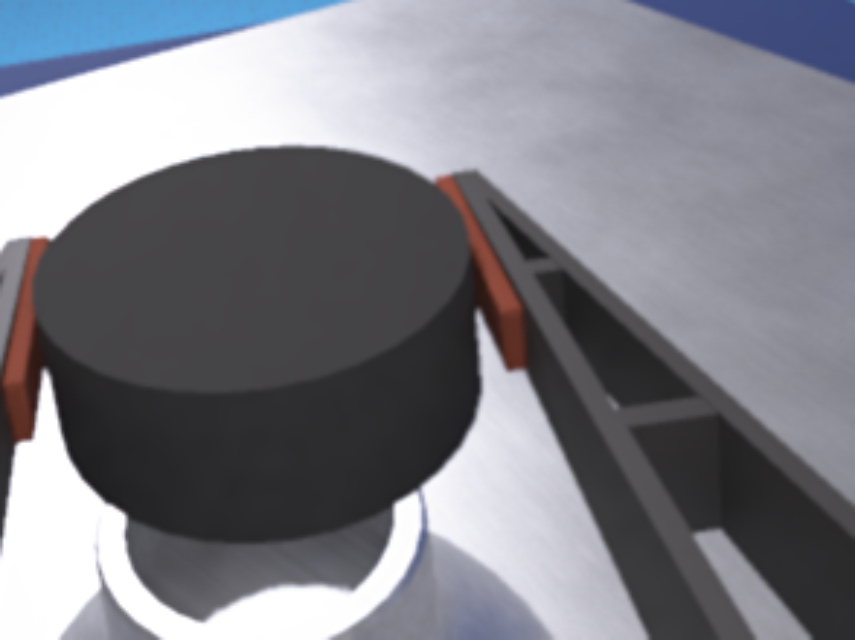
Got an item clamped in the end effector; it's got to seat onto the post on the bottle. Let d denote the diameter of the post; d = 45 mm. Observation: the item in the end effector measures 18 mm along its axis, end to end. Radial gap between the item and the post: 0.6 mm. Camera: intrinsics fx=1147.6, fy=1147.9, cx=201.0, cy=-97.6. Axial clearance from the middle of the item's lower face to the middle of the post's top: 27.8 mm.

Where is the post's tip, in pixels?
x=257, y=511
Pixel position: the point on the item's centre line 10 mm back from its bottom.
x=256, y=305
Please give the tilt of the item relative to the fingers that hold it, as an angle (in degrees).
90
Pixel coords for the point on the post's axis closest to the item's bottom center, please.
x=230, y=332
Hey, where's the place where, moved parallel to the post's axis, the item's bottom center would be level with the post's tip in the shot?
x=294, y=567
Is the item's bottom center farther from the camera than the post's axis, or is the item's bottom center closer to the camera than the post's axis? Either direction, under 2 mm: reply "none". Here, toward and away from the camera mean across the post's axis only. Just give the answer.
Closer
